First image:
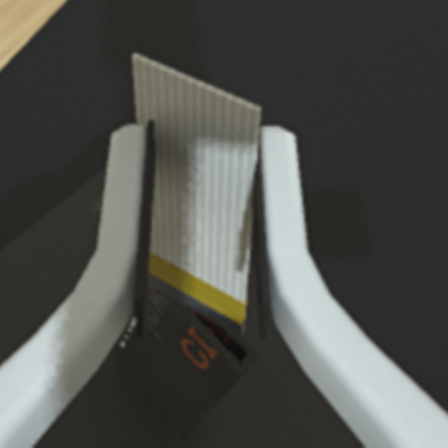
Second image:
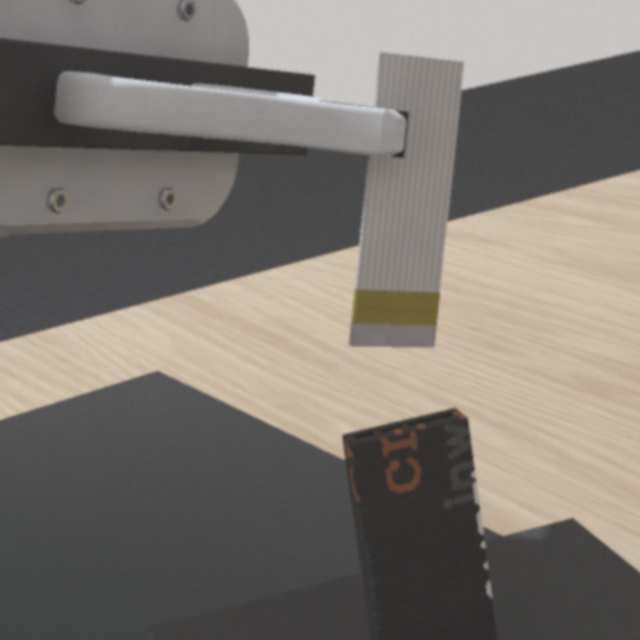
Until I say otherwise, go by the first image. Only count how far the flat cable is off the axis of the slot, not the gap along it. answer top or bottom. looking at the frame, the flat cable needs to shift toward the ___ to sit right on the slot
top
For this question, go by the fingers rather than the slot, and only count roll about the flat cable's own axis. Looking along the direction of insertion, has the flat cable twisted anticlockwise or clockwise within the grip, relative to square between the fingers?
clockwise
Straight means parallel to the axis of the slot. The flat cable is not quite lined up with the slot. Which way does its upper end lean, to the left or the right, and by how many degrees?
To the left, 13°
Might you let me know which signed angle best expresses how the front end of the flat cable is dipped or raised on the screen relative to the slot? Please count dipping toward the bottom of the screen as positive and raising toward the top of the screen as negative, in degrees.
+8°
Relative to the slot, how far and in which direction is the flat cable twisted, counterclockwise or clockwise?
It's twisted 11° counterclockwise.
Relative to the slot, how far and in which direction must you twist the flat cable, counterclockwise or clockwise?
Twist it 11° clockwise.
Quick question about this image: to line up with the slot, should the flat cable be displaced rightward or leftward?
It should be displaced rightward.
